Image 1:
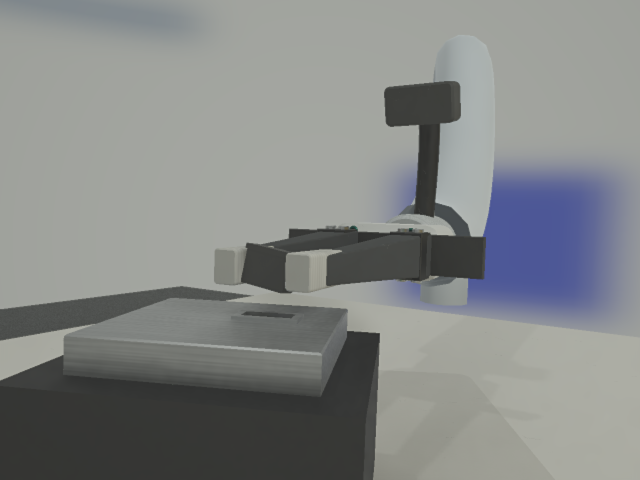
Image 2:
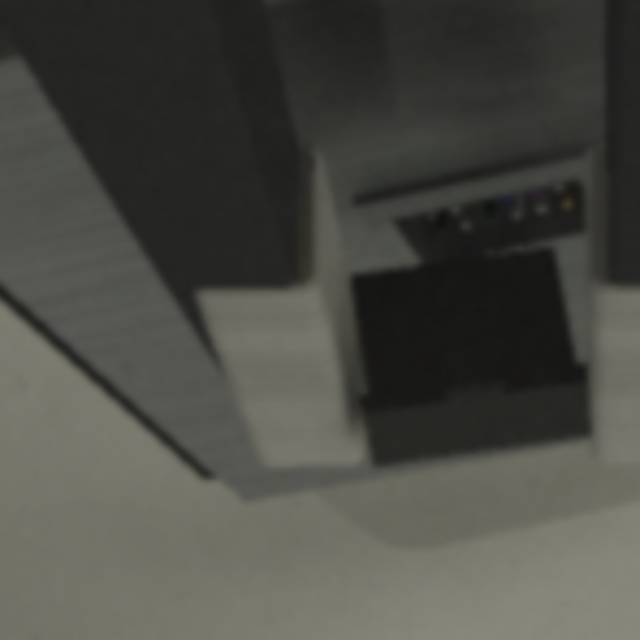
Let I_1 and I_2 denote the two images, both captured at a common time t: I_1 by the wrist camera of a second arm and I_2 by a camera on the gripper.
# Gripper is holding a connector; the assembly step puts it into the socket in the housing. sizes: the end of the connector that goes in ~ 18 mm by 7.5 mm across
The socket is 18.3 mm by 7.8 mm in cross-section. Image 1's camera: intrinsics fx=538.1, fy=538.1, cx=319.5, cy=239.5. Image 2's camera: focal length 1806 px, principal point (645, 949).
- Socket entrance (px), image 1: (268, 314)
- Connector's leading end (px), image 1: (266, 287)
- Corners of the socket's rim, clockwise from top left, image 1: (240, 315), (246, 311), (295, 314), (291, 318)
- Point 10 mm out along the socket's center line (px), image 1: (269, 286)
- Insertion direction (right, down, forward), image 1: [-0.04, 1.00, 0.04]
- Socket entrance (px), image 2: (499, 224)
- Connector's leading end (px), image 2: (455, 285)
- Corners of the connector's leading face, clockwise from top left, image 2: (348, 271), (553, 243), (556, 299), (360, 327)
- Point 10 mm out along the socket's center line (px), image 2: (500, 321)
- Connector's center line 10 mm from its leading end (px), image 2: (471, 380)
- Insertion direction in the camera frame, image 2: [-0.03, -0.97, 0.23]
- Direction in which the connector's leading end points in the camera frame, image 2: [-0.18, -0.94, 0.31]
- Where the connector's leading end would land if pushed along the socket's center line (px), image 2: (454, 197)
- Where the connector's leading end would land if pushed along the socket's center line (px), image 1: (265, 311)
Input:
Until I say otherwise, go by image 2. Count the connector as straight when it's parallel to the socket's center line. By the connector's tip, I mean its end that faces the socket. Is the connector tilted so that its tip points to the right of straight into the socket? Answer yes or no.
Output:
no
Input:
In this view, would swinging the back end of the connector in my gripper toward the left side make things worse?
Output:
No
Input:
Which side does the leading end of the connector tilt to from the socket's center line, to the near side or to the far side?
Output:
Far side
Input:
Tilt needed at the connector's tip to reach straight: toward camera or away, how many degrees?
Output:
Toward, 6°
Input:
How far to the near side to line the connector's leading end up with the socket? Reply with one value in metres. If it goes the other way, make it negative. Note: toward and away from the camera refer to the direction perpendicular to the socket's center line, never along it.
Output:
-0.0037
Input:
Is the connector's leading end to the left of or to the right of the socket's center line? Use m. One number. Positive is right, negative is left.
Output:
-0.0040
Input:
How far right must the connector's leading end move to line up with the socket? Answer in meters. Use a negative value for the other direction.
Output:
0.0040
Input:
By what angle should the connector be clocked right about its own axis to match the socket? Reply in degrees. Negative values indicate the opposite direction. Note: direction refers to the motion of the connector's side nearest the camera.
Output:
-18
